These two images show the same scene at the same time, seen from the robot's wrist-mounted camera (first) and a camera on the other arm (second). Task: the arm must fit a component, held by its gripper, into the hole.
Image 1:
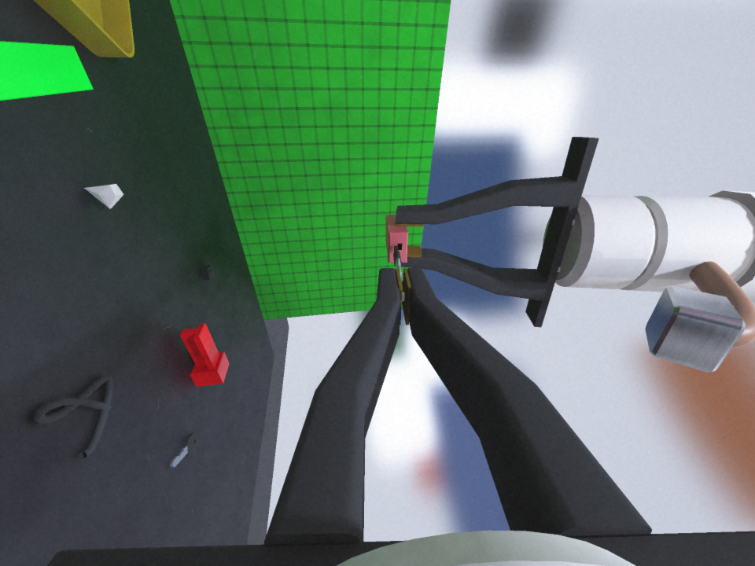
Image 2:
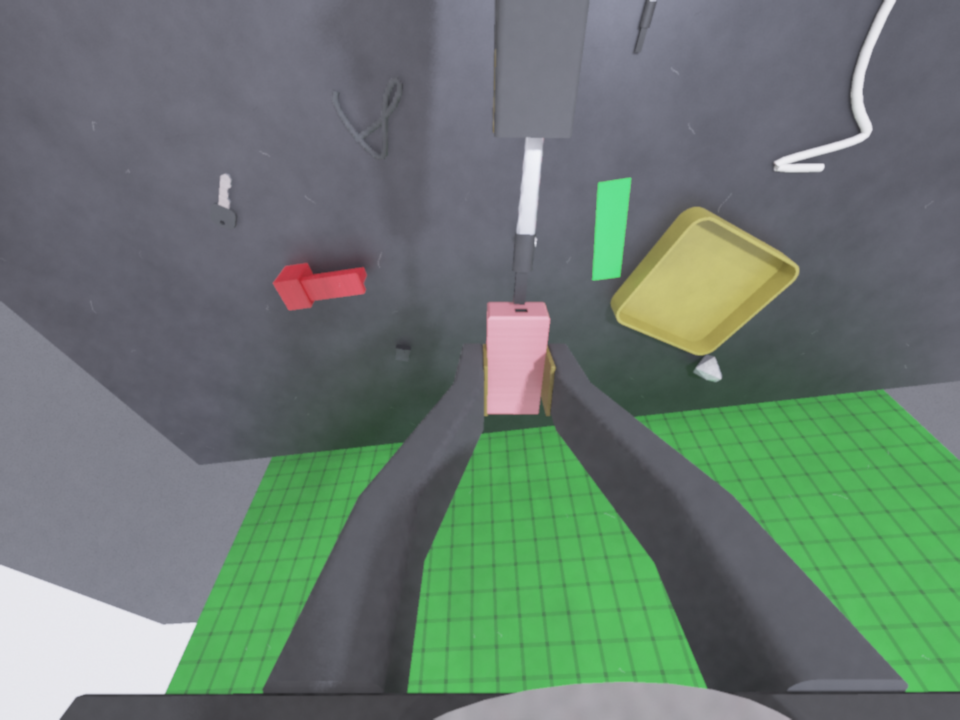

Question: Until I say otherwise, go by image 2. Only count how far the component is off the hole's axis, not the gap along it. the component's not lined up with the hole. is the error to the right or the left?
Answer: to the left
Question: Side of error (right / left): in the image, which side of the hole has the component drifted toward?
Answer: Left
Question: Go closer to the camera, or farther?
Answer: Closer.
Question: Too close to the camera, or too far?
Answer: Too far.
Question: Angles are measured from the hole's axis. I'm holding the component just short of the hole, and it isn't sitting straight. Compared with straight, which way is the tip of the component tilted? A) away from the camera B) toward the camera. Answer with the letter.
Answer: B
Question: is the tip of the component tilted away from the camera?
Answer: no
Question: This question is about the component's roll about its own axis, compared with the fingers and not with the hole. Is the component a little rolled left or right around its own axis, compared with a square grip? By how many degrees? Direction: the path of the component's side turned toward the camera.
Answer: Can't tell exactly from this view: somewhere between 22° left and 17° right. I'd look again from closer, or from another side.
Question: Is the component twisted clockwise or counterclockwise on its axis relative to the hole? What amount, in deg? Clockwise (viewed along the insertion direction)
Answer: Hard to tell from this view: somewhere between 4° clockwise and 34° counterclockwise. I'd look again from closer, or from another side.
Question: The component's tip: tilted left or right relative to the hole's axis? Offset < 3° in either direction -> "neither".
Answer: neither
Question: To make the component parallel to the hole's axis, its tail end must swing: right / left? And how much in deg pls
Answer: 1° left
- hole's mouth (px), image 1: (399, 246)
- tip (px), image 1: (395, 248)
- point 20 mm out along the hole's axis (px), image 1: (402, 258)
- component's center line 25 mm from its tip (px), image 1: (397, 262)
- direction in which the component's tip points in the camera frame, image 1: [0.01, -0.44, 0.90]
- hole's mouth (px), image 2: (521, 310)
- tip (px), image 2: (519, 303)
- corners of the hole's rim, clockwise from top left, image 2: (514, 308), (527, 308), (528, 312), (515, 312)
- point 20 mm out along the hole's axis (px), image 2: (525, 256)
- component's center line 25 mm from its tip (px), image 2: (525, 234)
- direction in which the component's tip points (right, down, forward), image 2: [-0.03, 0.84, 0.55]
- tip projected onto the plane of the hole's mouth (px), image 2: (518, 307)
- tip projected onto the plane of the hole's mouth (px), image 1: (395, 247)
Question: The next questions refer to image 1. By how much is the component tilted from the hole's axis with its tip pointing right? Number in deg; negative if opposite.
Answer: 1
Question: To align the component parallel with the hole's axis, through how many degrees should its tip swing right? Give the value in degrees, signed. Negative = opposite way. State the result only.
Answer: -1
